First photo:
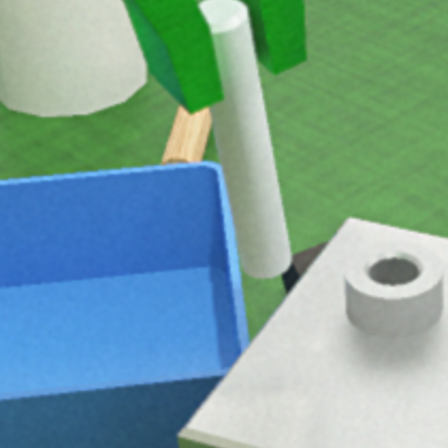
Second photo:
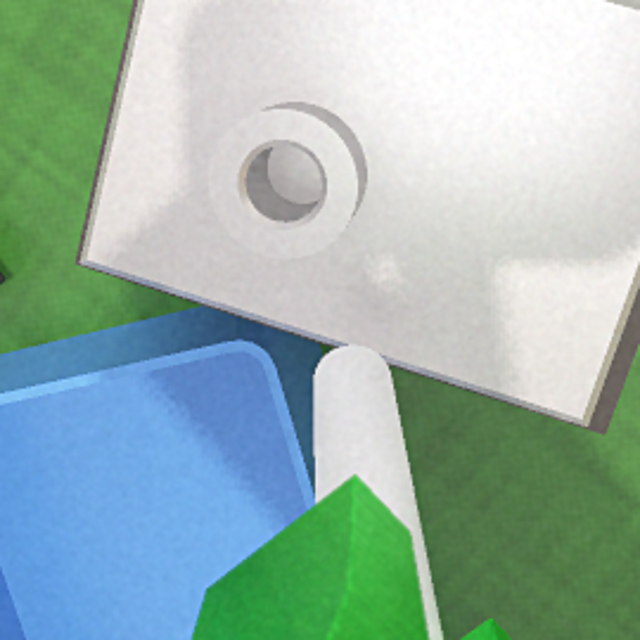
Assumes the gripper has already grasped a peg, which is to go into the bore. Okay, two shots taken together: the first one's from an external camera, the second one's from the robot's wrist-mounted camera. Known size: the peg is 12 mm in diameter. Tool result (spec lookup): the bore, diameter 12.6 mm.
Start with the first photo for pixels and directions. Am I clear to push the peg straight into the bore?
Not yet. Swing the peg's rear end 5° right and 9° away from the camera, pivoting on its tip. Move the peg 0.0305 m right and 0.0072 m away from the camera. Then slide it straight in.
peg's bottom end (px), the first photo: [267, 264]
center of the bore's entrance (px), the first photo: [393, 268]
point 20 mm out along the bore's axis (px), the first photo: [392, 200]
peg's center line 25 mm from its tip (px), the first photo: [252, 188]
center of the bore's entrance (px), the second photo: [282, 185]
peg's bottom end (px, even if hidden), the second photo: [352, 378]
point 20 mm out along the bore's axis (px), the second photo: [253, 208]
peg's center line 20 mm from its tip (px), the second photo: [358, 437]
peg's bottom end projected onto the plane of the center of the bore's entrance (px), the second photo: [358, 360]
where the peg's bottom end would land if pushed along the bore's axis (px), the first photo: [268, 291]
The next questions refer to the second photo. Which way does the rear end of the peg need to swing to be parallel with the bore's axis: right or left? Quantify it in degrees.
left, 10°
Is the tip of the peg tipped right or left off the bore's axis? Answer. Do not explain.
left
